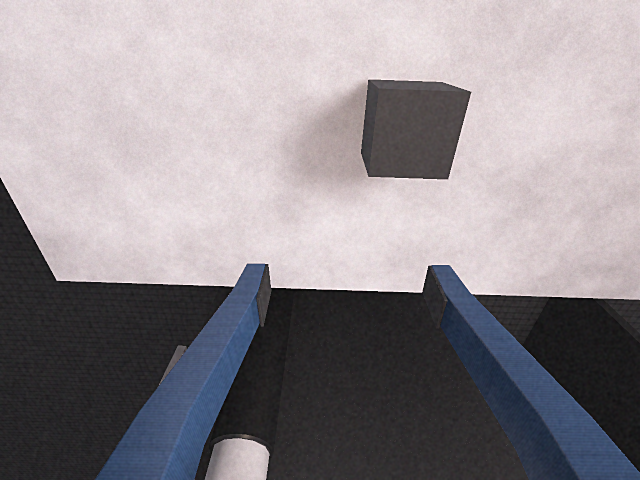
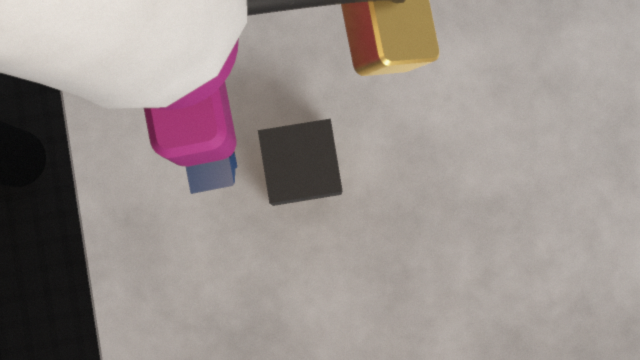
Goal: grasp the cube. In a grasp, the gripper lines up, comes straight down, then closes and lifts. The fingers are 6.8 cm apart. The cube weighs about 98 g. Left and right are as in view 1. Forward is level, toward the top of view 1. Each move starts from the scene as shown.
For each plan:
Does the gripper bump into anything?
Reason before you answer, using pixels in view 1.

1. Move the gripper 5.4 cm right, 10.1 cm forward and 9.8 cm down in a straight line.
Path of the gripper's tip: (347, 278) to (446, 12)
Height above the table: 11.9 cm to 2.1 cm
Nothing is in the way.
Answer: No

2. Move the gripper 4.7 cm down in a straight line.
Path of the gripper's tip: (347, 278) to (342, 225)
Height above the table: 11.9 cm to 7.2 cm
Nothing is in the way.
Answer: No
